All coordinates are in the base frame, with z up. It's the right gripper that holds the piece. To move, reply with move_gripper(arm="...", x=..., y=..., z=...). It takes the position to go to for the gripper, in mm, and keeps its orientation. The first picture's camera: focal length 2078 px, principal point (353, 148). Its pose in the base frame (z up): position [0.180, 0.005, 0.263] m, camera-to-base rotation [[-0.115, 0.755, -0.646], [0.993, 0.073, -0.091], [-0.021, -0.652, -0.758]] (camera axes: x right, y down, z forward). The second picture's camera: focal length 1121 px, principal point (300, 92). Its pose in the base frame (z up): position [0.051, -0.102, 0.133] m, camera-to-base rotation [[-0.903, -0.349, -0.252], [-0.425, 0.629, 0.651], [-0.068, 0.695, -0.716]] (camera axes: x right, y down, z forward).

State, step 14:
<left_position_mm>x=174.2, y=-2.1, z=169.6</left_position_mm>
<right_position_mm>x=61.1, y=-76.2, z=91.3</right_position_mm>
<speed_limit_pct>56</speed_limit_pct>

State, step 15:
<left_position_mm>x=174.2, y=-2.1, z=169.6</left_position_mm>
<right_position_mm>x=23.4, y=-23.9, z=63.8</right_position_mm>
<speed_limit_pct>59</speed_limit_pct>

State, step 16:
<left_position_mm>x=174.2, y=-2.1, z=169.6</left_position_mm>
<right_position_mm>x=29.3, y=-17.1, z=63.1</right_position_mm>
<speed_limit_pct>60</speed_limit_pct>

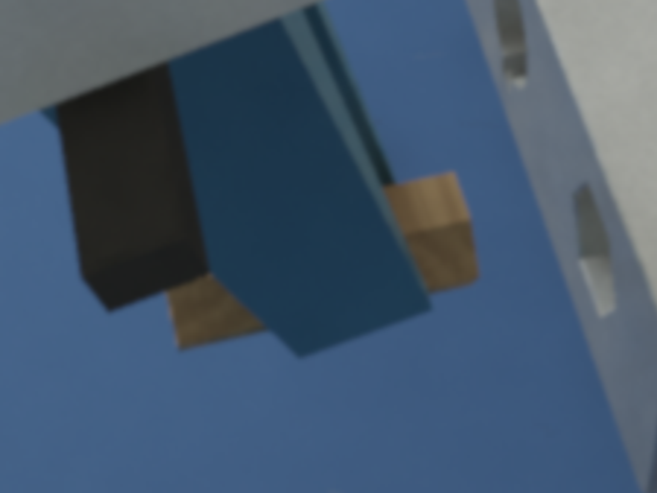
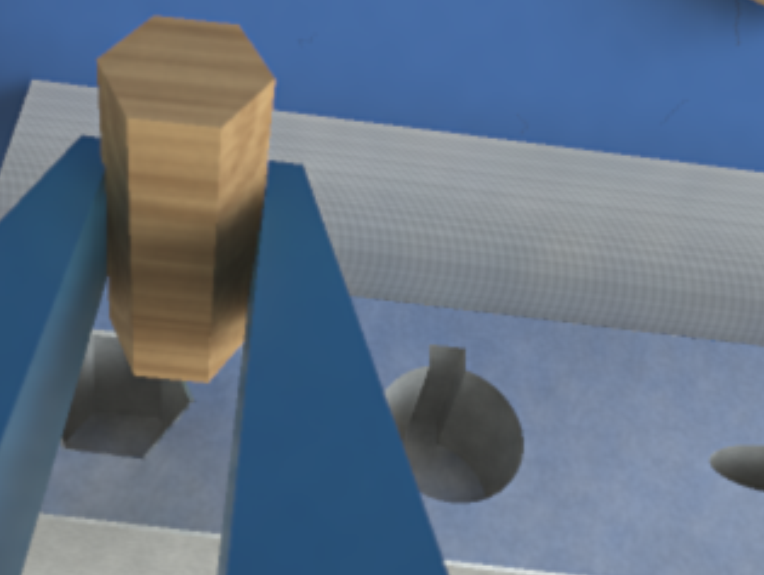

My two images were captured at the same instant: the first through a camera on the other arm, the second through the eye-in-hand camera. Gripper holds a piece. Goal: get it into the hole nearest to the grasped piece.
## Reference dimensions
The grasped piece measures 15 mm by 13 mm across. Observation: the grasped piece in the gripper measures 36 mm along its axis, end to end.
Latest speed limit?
60%
